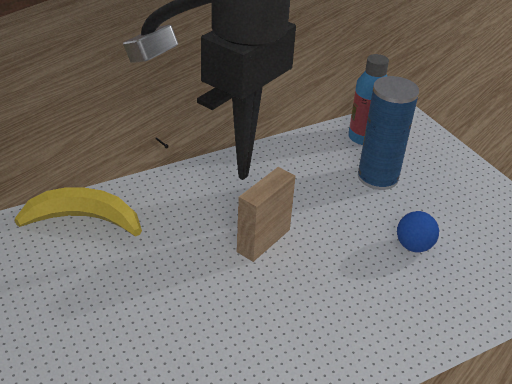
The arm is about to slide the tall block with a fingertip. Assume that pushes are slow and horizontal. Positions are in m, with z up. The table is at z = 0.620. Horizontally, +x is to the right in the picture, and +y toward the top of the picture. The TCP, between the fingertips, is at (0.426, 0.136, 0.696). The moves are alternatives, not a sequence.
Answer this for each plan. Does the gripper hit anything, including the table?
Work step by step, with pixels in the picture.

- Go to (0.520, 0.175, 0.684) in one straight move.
Path of the gripper's tip: (243, 177) to (324, 167)
Height above the table: 0.076 m to 0.064 m
After 0.036 m, a finger hits the tall block at (275, 168).
Answer: Yes

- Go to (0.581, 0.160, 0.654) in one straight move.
Path of the gripper's tip: (243, 177) to (374, 197)
Height above the table: 0.076 m to 0.034 m
After 0.025 m, a finger hits the tall block at (265, 175).
Answer: Yes

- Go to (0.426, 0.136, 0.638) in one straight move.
Path of the gripper's tip: (243, 177) to (241, 216)
Height above the table: 0.076 m to 0.018 m
Nothing is in the way.
Answer: No

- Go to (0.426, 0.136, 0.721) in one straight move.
Path of the gripper's tip: (243, 177) to (244, 159)
Height above the table: 0.076 m to 0.101 m
Nothing is in the way.
Answer: No

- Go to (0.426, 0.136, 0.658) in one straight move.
Path of the gripper's tip: (243, 177) to (242, 203)
Height above the table: 0.076 m to 0.038 m
Nothing is in the way.
Answer: No
